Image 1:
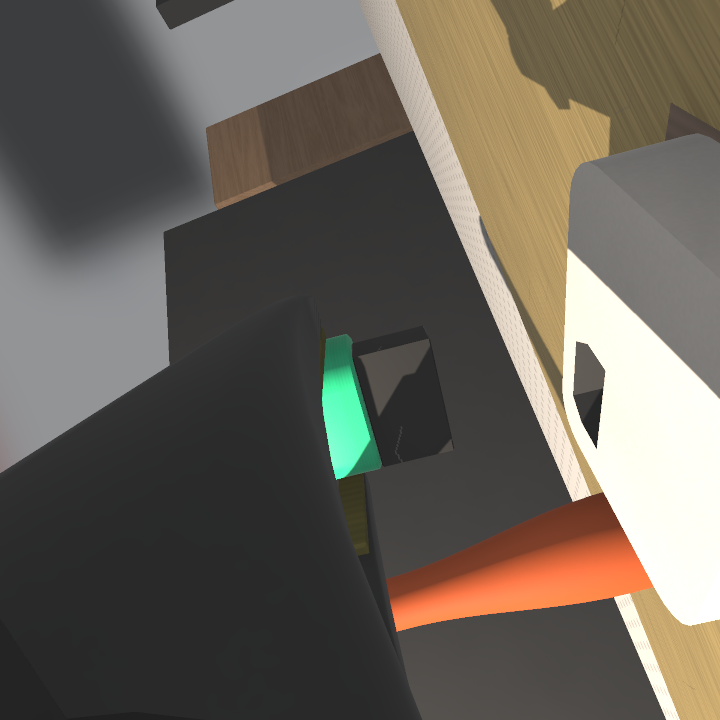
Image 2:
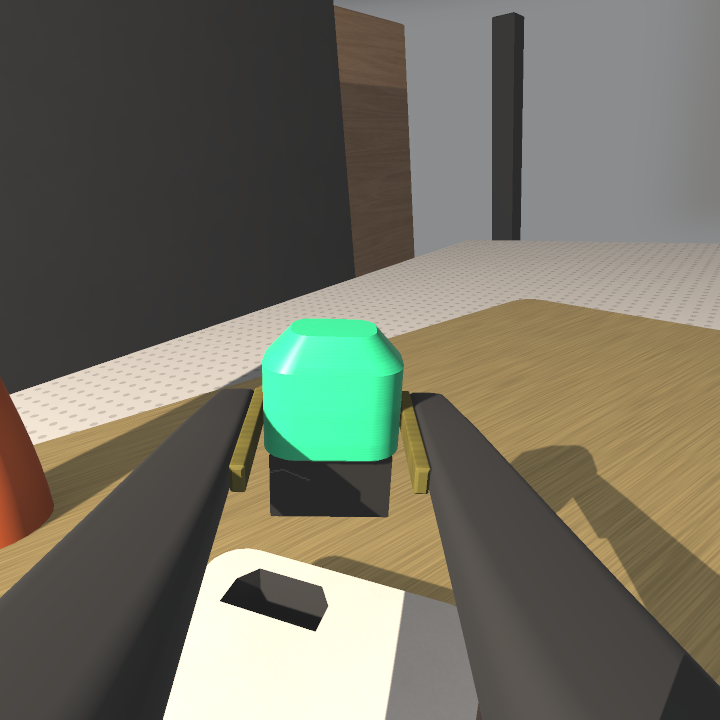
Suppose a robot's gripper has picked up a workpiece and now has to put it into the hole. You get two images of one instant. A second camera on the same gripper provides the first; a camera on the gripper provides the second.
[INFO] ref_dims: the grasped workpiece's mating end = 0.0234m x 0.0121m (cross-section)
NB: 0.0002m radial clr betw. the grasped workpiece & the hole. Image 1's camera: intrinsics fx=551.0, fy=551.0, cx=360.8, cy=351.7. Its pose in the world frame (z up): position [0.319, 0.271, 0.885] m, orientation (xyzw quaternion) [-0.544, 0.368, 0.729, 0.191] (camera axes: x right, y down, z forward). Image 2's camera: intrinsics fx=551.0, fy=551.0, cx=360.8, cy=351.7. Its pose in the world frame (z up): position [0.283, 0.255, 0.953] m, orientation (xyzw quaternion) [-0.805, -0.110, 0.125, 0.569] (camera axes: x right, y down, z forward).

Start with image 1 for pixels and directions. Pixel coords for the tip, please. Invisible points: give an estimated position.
(437, 382)

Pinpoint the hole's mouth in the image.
(587, 390)

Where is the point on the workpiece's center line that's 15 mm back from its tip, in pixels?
(362, 401)

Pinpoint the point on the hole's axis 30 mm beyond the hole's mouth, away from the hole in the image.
(442, 425)

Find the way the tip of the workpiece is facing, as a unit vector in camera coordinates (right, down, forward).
[0.97, -0.24, -0.05]

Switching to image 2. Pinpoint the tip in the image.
(330, 499)

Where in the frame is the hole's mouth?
(278, 595)

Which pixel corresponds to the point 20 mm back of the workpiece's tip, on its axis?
(332, 413)

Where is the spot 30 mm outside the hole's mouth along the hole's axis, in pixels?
(277, 486)

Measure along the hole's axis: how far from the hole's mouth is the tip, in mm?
29.4 mm

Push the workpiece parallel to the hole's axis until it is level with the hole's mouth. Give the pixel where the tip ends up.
(327, 607)

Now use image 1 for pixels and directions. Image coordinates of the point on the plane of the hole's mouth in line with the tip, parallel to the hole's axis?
(588, 345)

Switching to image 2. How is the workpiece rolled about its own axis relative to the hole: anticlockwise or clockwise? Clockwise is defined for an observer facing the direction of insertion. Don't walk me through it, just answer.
anticlockwise

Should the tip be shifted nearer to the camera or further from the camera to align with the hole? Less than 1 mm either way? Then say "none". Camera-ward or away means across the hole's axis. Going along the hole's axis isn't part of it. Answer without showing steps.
further

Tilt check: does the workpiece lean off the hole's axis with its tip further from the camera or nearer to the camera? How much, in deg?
0 deg
